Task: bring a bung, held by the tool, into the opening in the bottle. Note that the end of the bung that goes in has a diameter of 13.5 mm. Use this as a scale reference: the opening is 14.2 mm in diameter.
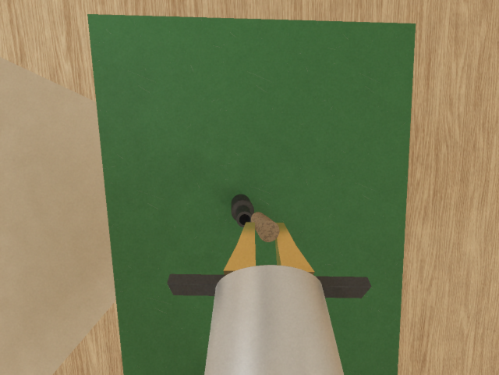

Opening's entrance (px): (244, 219)
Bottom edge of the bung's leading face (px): (258, 226)
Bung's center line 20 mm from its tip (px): (262, 224)
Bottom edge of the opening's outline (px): (244, 225)
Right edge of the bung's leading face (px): (265, 218)
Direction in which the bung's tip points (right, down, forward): [-0.14, -0.06, 0.99]

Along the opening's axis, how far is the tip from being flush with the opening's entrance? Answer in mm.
Hard to tell from nearly end-on: roughly 79 to 107 mm. A look from the side would help.
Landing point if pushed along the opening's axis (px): (249, 201)

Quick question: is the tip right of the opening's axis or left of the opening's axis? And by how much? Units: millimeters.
5.8 mm right

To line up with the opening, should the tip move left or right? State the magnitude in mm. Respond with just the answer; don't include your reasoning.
5.8 mm left

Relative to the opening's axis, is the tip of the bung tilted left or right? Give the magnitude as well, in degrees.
3.5° left

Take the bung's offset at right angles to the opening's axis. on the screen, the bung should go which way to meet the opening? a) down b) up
a
